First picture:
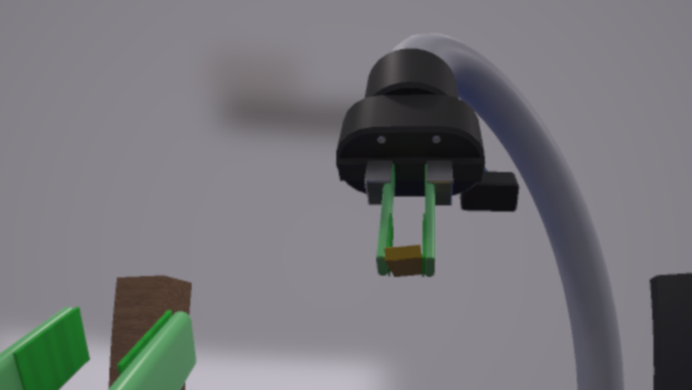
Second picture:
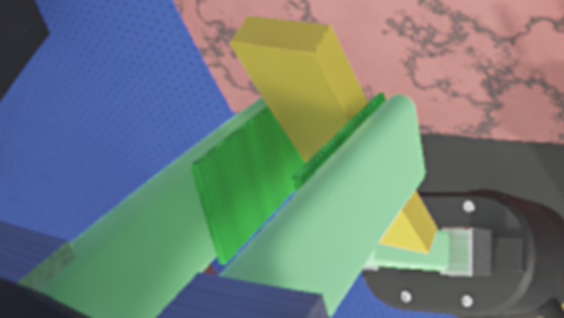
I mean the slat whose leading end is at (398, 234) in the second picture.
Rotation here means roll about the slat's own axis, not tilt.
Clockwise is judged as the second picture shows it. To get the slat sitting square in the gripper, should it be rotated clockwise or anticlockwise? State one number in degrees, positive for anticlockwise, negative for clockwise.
7

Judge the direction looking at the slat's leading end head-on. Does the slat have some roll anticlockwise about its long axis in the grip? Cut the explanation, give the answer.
yes
